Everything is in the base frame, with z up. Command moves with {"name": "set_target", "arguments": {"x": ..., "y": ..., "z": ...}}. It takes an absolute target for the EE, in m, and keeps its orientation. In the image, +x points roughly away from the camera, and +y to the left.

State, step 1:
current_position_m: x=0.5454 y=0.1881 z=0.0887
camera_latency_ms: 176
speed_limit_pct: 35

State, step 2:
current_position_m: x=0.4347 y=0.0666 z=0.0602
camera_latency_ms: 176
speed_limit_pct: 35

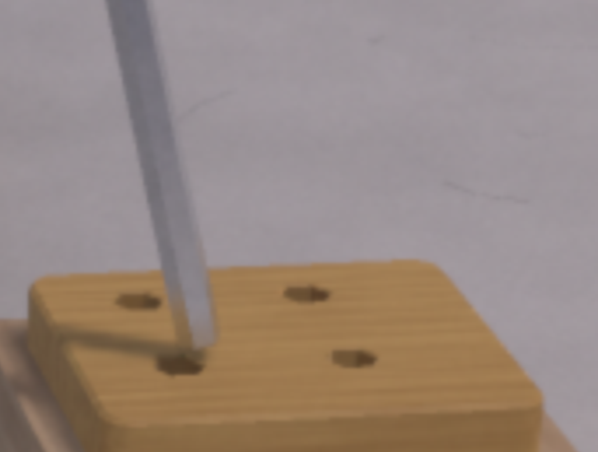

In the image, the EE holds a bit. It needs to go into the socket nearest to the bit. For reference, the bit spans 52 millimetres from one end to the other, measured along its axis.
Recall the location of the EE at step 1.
x=0.5454 y=0.1881 z=0.0887
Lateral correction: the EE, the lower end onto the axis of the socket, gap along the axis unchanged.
{"name": "set_target", "arguments": {"x": 0.4329, "y": 0.0687, "z": 0.0602}}
